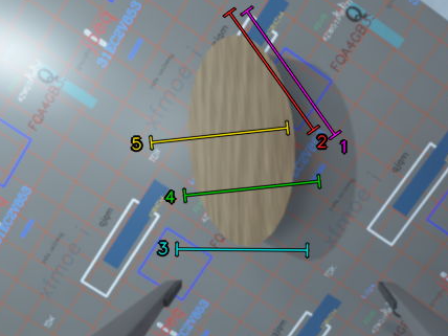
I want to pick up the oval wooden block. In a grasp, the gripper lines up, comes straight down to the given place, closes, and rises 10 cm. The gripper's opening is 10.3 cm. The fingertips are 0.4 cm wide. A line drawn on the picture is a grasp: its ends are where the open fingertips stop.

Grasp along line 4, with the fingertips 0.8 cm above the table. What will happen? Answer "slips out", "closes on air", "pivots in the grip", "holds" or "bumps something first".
holds
